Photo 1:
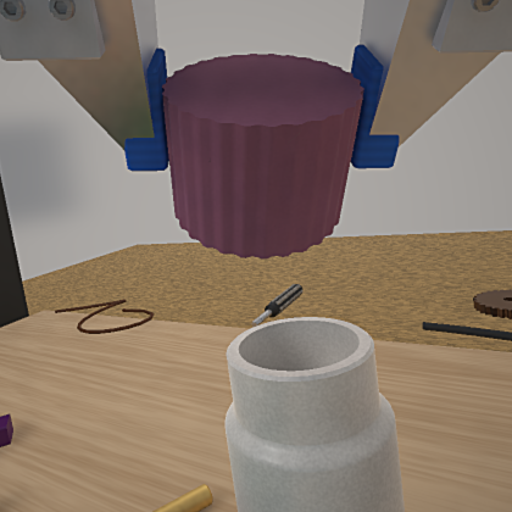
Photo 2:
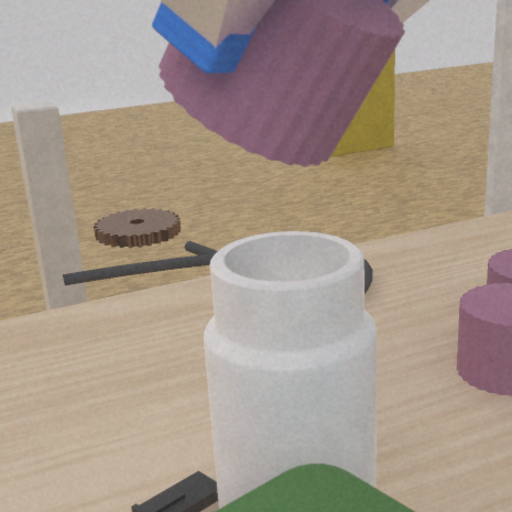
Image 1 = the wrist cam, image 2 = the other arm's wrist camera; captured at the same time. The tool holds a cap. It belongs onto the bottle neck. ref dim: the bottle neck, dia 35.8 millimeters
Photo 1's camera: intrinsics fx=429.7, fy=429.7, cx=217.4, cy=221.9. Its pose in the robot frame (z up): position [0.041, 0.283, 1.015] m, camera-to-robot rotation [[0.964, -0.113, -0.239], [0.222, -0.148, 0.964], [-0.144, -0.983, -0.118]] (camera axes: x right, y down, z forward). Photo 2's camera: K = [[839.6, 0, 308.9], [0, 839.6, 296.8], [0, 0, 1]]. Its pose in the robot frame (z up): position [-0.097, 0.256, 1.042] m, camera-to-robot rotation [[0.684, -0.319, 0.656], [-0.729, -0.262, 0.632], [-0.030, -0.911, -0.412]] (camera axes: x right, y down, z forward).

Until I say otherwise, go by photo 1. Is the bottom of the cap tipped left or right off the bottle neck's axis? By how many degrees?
9 degrees left
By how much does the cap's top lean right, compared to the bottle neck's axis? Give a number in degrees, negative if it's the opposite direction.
9
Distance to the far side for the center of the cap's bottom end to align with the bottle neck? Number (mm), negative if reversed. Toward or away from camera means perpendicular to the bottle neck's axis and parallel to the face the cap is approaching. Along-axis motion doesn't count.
-4.3
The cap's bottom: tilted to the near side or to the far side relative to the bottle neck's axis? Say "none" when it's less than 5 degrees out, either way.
Far side
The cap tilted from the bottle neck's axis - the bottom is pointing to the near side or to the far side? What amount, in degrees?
30 degrees to the far side
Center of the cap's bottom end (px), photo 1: (256, 203)
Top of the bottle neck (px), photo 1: (297, 342)
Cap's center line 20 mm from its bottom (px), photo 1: (259, 129)
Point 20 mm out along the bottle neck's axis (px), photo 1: (287, 263)
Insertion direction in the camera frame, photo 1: [0.14, 0.98, 0.12]
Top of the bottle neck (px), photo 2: (286, 256)
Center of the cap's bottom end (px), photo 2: (248, 107)
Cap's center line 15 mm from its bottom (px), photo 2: (280, 46)
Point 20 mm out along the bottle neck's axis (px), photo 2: (283, 173)
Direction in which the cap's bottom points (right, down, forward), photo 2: [-0.47, 0.72, 0.51]
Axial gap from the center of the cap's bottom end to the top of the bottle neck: 35.2 mm
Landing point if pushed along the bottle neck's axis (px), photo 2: (257, 260)
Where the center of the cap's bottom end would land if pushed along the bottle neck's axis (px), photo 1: (274, 337)
